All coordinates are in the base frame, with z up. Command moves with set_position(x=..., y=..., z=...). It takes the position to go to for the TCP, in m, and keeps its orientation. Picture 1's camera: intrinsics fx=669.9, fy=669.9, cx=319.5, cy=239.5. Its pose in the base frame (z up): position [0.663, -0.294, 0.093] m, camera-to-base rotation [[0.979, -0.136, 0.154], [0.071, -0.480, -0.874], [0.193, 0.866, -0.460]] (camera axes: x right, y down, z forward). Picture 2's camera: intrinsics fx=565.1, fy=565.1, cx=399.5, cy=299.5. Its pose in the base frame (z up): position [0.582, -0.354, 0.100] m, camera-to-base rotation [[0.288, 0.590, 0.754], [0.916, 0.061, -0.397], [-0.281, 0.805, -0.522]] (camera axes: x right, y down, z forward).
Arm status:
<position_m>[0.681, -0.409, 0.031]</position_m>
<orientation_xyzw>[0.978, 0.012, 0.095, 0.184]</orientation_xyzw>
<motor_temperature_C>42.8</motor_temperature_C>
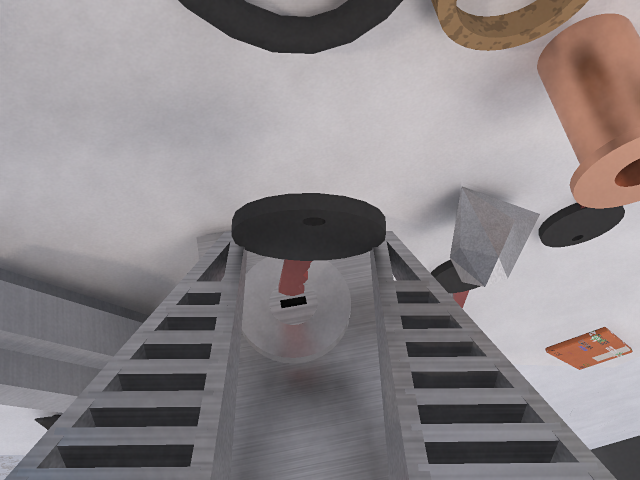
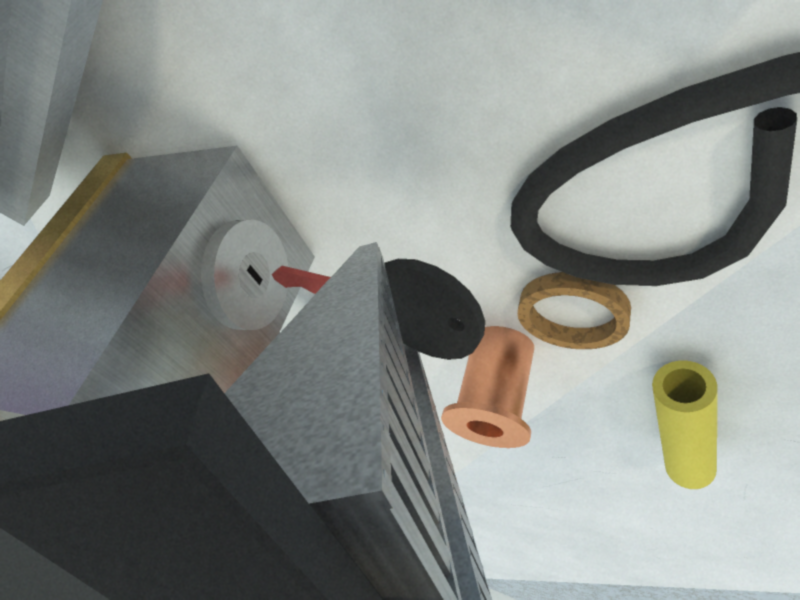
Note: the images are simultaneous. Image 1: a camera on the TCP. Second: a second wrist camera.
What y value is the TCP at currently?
-0.409

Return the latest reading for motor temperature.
42.8 C

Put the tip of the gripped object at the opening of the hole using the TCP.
set_position(x=0.682, y=-0.416, z=0.031)
